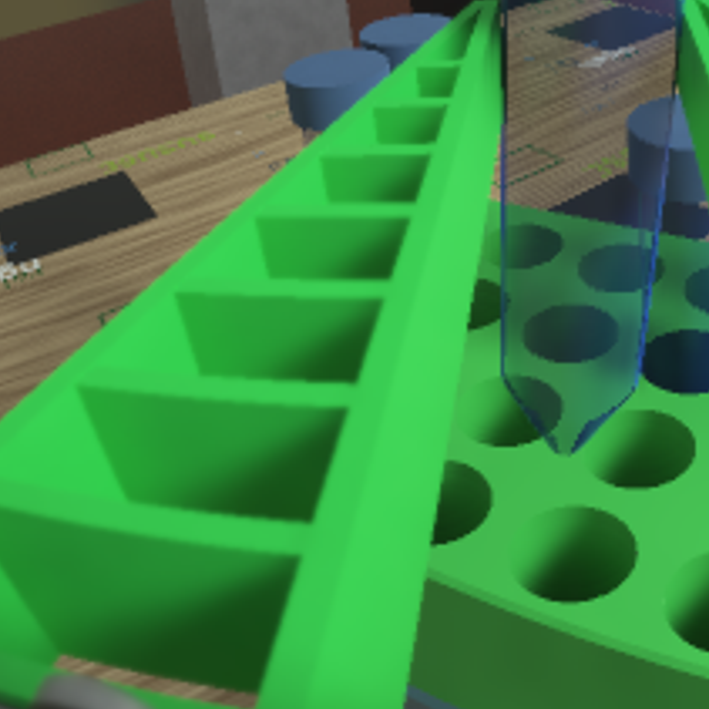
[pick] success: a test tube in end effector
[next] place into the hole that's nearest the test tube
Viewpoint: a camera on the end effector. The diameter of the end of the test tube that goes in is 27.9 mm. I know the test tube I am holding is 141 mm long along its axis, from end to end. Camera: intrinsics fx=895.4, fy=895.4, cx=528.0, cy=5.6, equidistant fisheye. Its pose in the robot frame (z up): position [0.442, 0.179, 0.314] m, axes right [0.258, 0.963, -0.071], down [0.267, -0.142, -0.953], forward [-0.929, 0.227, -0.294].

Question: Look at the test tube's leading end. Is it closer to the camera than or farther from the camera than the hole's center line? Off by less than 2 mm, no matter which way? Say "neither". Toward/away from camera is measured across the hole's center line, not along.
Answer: Farther
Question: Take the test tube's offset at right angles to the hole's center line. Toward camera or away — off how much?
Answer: 8.2 mm away from the camera.
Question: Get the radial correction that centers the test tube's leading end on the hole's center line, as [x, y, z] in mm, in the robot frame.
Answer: [8.0, -2.0, 0.0]
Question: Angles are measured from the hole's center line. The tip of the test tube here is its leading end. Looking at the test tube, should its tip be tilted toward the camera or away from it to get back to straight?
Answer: toward
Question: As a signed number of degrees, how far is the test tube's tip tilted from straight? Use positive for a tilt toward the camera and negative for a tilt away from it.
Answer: -7°
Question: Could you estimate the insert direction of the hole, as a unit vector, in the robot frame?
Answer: [0.00, 0.00, -1.00]
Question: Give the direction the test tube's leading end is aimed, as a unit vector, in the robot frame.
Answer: [-0.13, -0.06, -0.99]
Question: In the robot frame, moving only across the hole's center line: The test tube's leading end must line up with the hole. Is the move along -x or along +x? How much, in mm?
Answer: +x, 8.0 mm
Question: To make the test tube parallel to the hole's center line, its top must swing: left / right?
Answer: Left
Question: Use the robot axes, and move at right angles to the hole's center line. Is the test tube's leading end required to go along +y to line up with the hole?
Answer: No
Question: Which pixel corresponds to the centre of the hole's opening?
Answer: (572, 552)
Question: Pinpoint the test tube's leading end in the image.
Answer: (564, 443)
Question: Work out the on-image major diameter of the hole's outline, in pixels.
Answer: 130 px
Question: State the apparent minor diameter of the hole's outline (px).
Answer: 96 px
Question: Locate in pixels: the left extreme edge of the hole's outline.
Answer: (507, 556)
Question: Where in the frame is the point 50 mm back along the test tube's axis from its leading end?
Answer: (576, 274)
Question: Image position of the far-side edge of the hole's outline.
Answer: (569, 506)
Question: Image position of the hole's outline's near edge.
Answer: (575, 602)
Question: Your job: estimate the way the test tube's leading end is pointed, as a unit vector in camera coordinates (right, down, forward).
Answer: [-0.02, 0.92, 0.40]
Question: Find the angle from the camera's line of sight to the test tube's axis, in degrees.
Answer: 39 deg
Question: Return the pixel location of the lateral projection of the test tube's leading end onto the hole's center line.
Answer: (566, 470)
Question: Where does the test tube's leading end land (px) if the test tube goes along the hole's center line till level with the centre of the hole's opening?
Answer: (570, 526)
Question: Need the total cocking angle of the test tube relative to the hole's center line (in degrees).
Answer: 8 deg
